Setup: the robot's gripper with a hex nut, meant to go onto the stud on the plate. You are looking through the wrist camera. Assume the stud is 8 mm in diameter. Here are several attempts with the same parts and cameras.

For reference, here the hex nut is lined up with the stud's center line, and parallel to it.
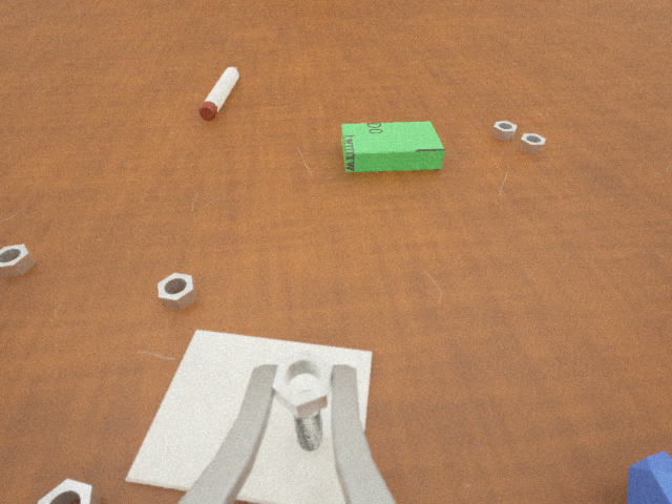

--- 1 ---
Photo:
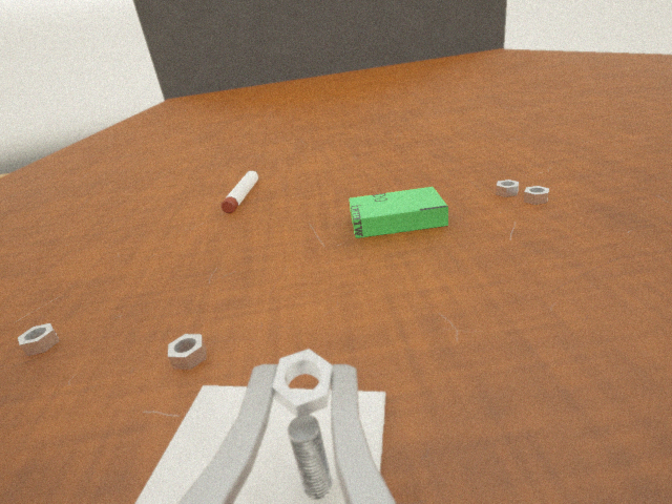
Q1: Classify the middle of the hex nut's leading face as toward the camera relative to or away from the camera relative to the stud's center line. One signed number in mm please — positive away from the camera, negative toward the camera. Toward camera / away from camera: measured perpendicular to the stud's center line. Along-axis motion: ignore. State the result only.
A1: 6.9

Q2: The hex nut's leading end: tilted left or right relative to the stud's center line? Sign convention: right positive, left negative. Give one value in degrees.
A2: -3

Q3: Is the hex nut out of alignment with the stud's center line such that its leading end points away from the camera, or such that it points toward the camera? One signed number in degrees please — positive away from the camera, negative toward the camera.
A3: 17

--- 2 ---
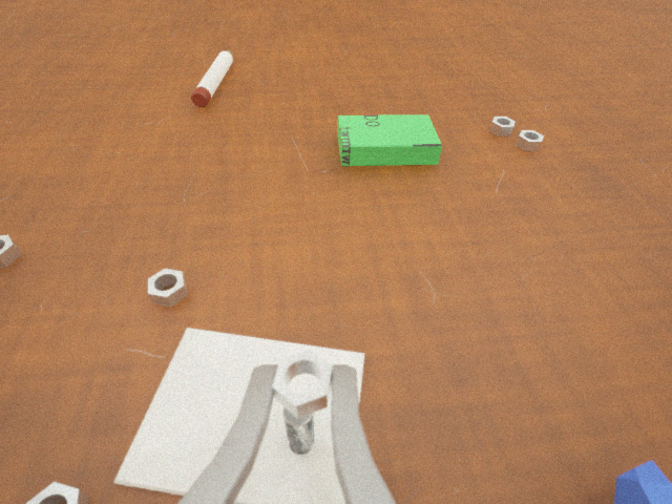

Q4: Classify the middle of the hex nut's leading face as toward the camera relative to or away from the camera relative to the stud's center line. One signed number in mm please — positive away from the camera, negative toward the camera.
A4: 1.8

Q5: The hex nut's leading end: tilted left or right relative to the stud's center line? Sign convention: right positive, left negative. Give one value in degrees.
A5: 1

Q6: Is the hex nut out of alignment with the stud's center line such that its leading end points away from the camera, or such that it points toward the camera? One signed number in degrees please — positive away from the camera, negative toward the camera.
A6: -2

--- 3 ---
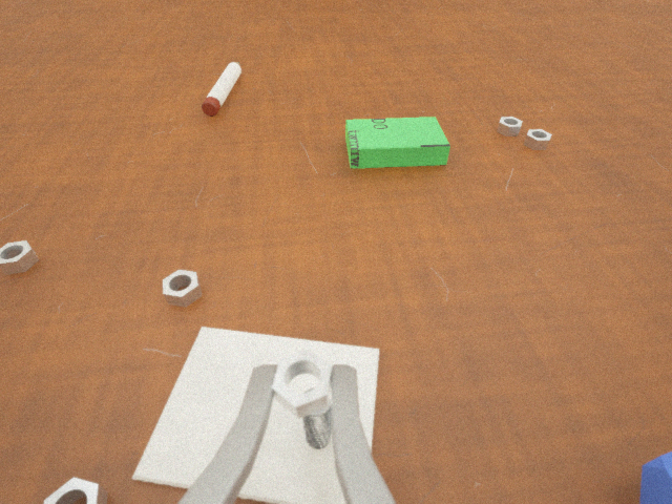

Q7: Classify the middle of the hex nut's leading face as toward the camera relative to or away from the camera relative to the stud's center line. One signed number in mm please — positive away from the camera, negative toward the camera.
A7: 0.6

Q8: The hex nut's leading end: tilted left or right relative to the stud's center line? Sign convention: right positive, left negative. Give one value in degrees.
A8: 1

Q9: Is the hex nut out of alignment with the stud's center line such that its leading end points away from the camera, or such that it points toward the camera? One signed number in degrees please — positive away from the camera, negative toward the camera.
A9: 0

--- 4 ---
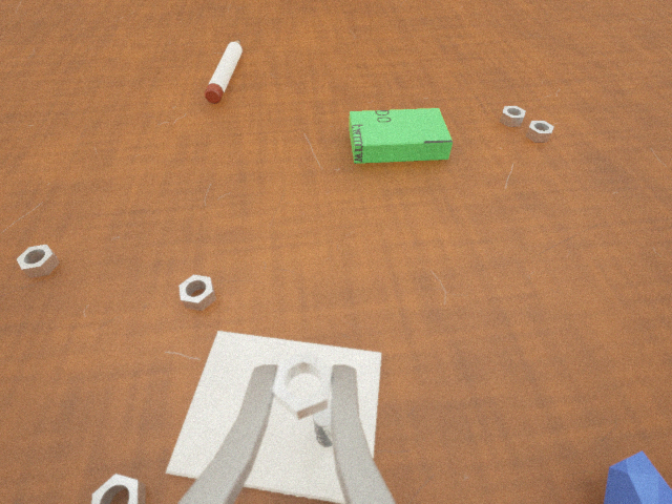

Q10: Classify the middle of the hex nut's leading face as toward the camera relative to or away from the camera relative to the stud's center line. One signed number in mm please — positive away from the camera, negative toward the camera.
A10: -0.5

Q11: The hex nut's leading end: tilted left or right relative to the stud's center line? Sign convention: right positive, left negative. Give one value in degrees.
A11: 0

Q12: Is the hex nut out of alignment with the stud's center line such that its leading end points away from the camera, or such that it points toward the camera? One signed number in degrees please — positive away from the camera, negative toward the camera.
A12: 0

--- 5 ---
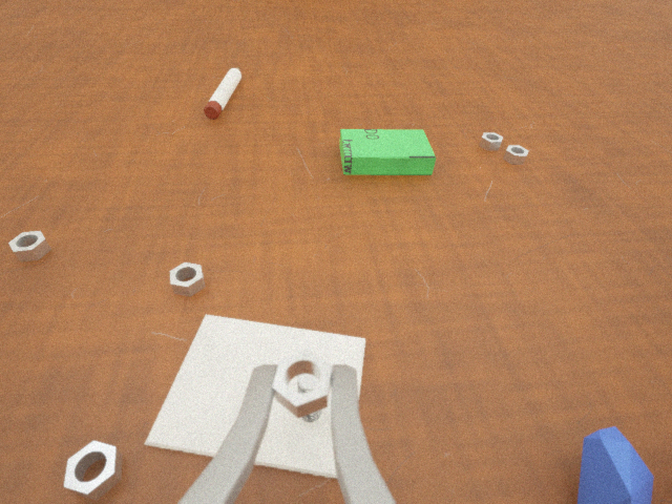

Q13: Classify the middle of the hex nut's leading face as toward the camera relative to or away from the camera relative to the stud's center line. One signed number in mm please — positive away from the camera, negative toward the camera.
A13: -12.1

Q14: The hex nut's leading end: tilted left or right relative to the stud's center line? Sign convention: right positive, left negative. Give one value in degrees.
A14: 3

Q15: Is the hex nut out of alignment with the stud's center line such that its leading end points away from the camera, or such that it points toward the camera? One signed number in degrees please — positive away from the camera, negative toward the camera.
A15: 0

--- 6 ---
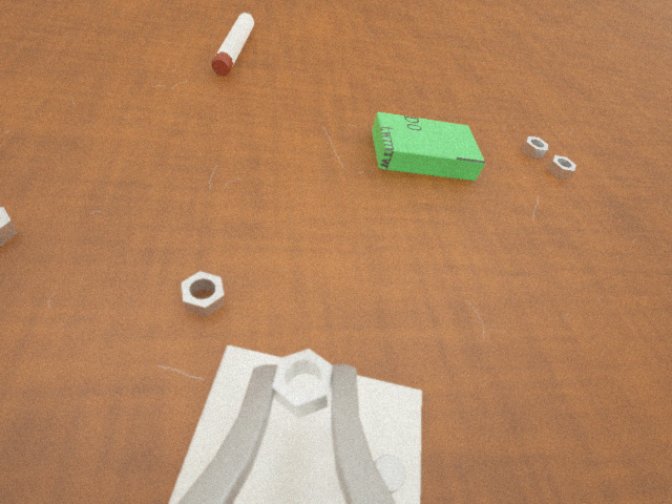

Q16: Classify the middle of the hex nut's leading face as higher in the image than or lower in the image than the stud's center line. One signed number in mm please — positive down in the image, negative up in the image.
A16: -17.2

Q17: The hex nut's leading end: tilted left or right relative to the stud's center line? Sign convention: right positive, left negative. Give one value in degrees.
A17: 11

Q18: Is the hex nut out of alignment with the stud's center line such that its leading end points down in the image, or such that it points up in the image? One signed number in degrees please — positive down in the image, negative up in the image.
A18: 6

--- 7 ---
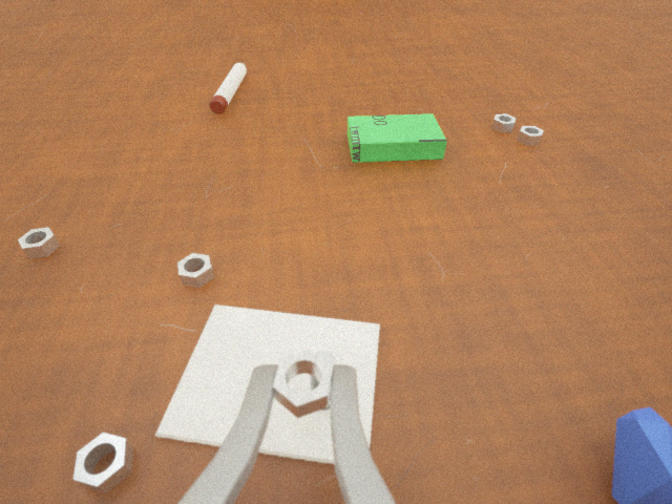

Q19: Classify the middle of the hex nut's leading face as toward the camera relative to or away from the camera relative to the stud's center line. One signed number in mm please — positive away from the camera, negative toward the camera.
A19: -12.2

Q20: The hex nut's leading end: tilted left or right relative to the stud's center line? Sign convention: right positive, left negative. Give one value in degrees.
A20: -2

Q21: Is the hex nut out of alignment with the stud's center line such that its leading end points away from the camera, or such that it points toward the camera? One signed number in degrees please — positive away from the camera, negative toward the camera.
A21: 0
